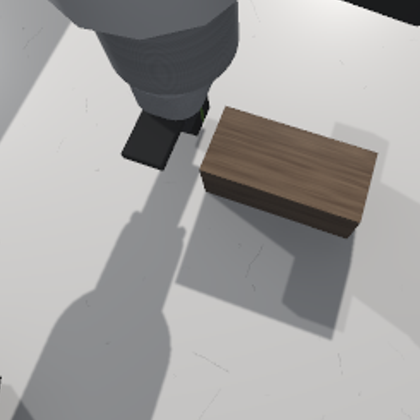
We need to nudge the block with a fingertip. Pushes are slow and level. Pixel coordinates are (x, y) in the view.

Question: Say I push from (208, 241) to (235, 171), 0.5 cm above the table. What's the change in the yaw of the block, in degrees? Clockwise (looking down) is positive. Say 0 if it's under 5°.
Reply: 39

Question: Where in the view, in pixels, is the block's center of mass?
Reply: (287, 173)

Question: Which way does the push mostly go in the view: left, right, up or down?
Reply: up
